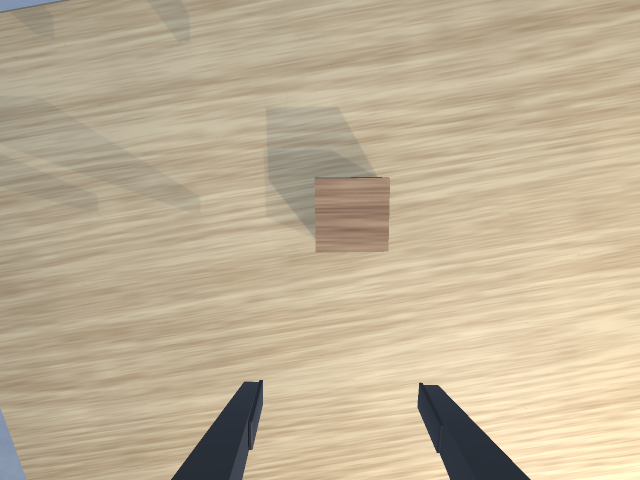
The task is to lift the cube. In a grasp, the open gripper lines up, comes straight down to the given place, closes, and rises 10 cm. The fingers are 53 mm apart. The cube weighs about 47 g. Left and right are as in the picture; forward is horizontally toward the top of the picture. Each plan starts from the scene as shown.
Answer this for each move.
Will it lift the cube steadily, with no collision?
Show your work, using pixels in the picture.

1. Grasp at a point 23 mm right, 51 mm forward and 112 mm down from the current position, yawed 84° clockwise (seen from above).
Open fingertips: (364, 167) and (368, 252)
Their height above the table: 27 mm
Way in: clear.
The fingers overlap it by 16 mm from their tips.
Width at the pads: 42 mm
Once gripped, the pads press on it head-on.
Weight: about 47 g
Center of mass: (349, 211), 10 mm horizontally from the middle of where it's gripped
The pads can hold that.
Answer: Yes.

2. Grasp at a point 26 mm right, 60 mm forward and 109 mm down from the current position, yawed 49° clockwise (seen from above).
Open fingertips: (345, 161) and (398, 228)
Their height above the table: 30 mm
Way in: clear.
The fingers overlap it by 13 mm from their tips.
They meet a corner or a slope.
That's too steep for friction to hold.
Answer: No.

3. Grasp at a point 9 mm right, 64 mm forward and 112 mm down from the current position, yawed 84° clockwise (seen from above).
Open fingertips: (342, 145) and (347, 232)
Their height above the table: 27 mm
Way in: a finger hits the cube at (357, 238).
Answer: No.
